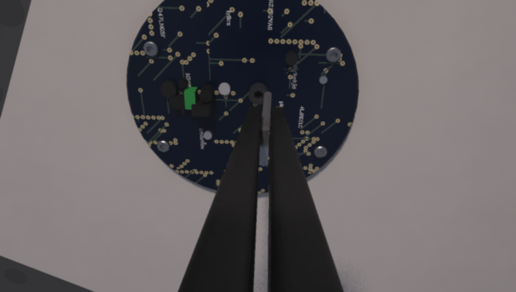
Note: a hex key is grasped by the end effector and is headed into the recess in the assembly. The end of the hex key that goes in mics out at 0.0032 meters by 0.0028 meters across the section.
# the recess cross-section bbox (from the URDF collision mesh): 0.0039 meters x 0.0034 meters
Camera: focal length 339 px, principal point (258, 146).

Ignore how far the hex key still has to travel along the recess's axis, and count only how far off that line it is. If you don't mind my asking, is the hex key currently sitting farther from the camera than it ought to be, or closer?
closer
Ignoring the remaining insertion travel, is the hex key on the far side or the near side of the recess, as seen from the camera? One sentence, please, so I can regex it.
It is on the near side.
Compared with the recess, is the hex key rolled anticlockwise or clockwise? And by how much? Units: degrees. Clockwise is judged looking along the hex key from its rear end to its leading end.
Can't tell exactly from this view: somewhere between 5° clockwise and 28° anticlockwise. A closer look or another angle would help.
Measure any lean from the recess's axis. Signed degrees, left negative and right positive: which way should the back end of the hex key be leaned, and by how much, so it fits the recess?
+2°
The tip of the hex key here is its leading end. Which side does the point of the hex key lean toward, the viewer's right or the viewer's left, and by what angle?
The viewer's right, 2°
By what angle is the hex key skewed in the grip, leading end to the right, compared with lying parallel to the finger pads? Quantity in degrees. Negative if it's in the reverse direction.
+2
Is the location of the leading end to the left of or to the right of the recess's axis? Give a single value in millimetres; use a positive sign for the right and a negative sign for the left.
+4
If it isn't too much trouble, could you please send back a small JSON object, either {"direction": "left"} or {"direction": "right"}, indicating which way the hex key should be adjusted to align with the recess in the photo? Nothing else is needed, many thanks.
{"direction": "left"}
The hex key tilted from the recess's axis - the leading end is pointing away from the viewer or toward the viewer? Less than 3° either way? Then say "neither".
neither
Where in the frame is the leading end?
(268, 94)
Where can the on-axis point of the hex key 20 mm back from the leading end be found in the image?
(266, 116)
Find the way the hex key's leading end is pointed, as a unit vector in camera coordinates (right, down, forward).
[0.06, -0.50, 0.87]
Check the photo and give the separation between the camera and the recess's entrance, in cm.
14.5 cm
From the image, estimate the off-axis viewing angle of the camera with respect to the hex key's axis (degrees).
21
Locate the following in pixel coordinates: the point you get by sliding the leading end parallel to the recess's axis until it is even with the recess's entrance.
(268, 87)
